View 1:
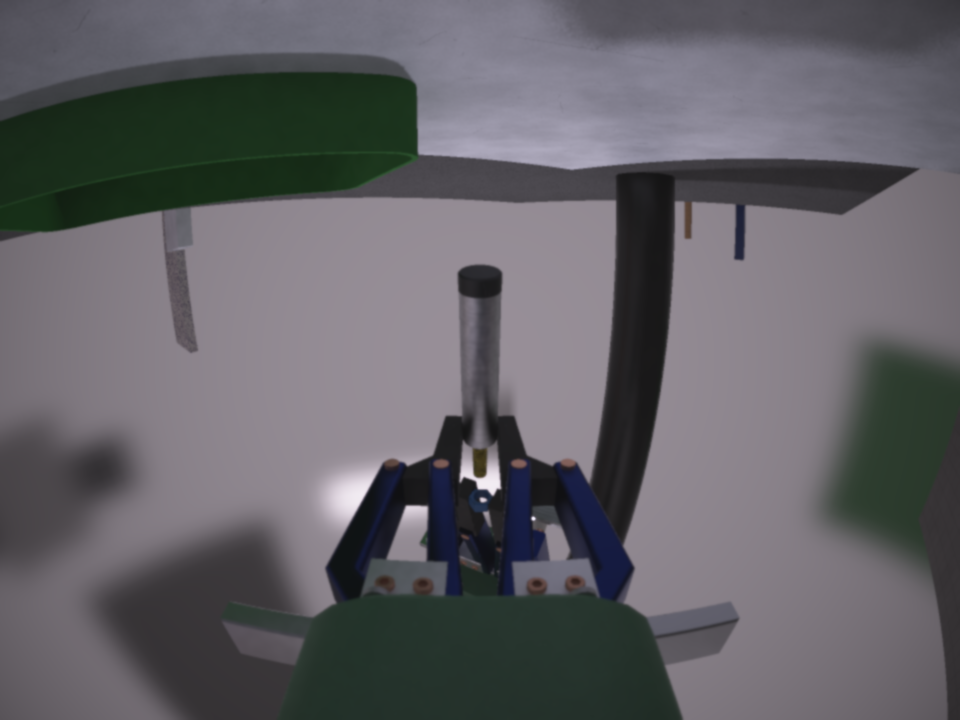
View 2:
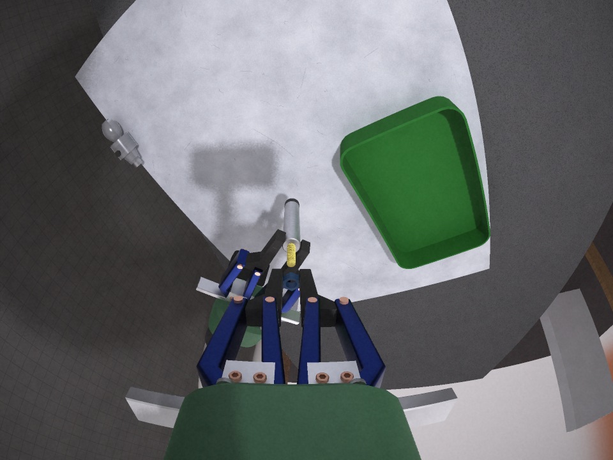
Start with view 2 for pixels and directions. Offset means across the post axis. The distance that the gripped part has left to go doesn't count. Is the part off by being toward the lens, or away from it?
Toward the lens, 2 mm.
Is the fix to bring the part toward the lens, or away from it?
Away from the lens, 2 mm.
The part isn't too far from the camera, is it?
No, it isn't.
